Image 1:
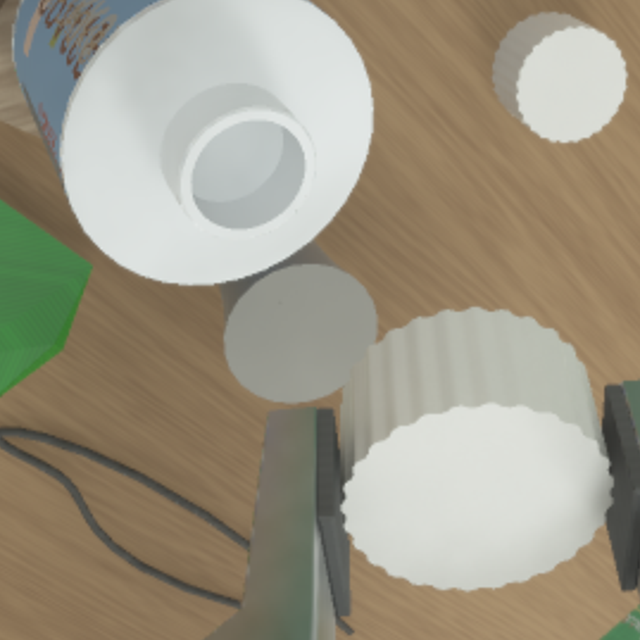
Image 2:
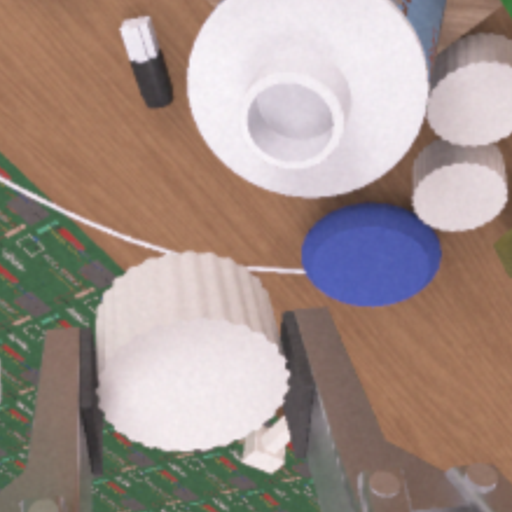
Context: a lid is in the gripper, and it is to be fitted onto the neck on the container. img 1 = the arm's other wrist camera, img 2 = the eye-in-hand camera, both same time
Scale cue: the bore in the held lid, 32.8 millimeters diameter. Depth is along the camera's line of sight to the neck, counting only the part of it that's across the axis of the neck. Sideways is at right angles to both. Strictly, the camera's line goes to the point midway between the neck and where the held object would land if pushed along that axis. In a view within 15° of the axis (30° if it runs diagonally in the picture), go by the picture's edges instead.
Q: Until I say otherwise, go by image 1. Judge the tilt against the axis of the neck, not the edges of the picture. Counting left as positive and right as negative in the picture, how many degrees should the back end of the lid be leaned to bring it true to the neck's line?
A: -21°
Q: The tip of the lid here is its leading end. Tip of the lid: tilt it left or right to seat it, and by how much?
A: Left by 21°
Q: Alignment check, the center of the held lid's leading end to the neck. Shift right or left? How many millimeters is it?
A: 4.4 mm left
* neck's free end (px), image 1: [249, 175]
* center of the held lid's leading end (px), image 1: [465, 407]
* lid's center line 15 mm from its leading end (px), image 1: [475, 478]
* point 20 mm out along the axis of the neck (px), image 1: [282, 218]
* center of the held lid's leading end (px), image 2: [183, 322]
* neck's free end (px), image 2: [289, 123]
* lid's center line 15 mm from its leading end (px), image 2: [190, 371]
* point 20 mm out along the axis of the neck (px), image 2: [274, 159]
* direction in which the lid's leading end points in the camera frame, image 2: [-0.06, -0.66, 0.74]
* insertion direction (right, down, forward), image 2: [0.33, -0.65, 0.68]
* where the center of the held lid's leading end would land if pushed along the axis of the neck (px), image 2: [274, 125]
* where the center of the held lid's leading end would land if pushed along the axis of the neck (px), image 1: [267, 166]
